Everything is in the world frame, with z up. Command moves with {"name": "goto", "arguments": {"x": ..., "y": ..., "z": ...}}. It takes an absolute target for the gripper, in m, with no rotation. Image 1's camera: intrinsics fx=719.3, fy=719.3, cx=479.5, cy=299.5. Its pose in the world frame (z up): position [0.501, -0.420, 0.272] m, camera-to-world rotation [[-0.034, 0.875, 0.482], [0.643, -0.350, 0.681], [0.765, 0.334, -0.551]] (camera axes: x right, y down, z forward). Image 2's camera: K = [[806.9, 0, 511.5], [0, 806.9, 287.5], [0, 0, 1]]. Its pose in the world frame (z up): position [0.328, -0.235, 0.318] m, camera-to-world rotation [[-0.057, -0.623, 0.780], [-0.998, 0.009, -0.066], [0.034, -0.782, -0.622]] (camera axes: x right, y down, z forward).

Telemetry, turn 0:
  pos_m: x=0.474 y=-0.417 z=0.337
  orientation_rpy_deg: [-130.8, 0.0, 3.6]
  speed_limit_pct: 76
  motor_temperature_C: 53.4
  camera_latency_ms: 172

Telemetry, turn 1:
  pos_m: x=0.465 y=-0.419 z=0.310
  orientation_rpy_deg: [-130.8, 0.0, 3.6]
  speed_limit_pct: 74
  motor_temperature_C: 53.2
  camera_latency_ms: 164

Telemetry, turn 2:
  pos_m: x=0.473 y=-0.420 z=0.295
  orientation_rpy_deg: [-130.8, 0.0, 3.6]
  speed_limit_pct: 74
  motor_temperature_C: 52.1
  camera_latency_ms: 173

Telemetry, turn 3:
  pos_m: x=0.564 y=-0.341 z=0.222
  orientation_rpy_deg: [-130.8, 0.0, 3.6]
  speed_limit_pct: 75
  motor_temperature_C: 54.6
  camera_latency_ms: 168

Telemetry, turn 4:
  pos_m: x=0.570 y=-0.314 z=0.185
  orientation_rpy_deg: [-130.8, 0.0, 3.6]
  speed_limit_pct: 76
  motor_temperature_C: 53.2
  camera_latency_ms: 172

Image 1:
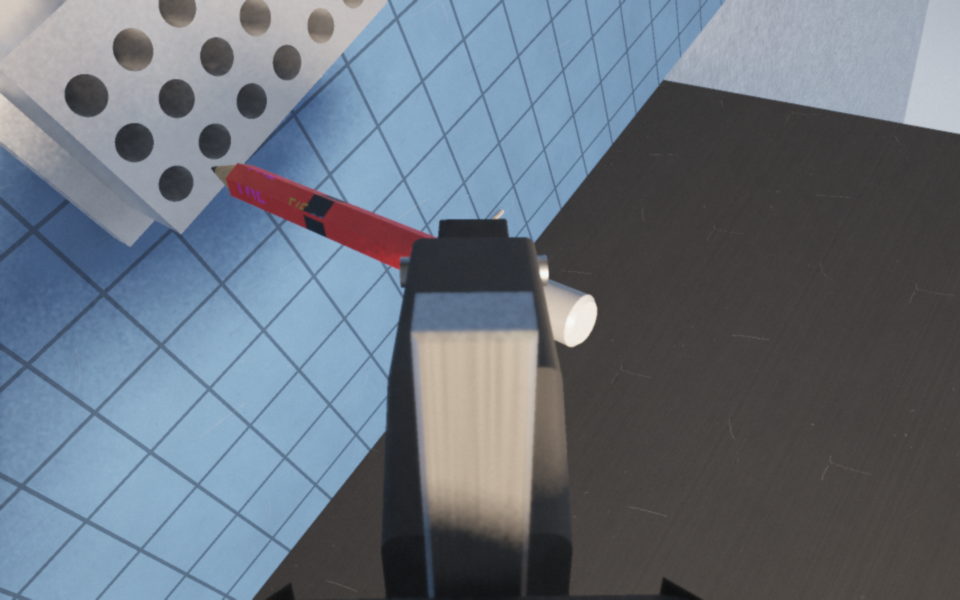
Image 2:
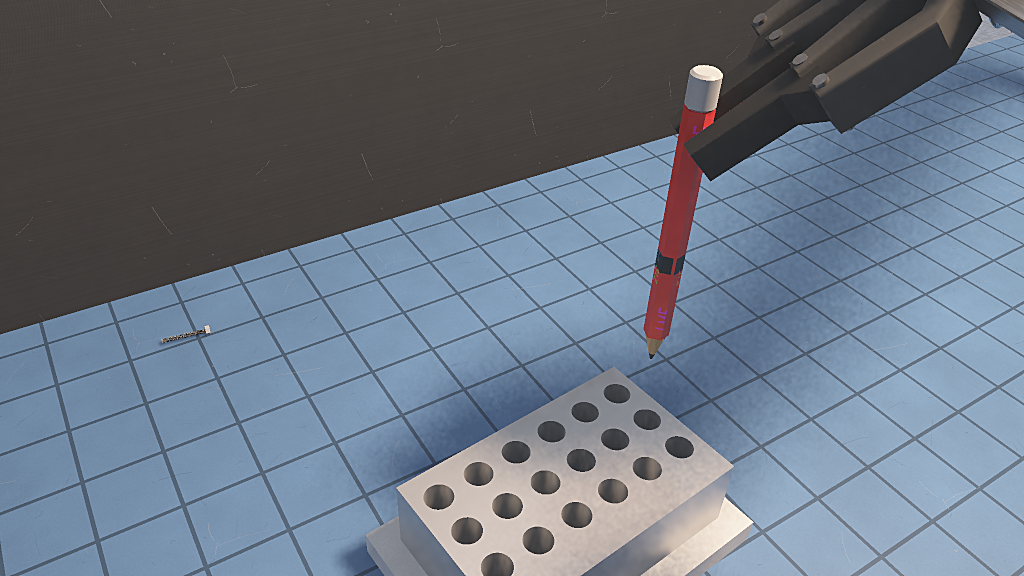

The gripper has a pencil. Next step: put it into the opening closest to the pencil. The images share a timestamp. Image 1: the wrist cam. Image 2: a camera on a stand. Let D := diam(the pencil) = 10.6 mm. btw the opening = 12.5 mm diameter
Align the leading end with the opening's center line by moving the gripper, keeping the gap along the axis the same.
{"name": "goto", "arguments": {"x": 0.570, "y": -0.318, "z": 0.185}}
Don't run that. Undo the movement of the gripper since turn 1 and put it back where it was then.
{"name": "goto", "arguments": {"x": 0.465, "y": -0.419, "z": 0.310}}
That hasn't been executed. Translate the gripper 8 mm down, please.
{"name": "goto", "arguments": {"x": 0.570, "y": -0.314, "z": 0.177}}
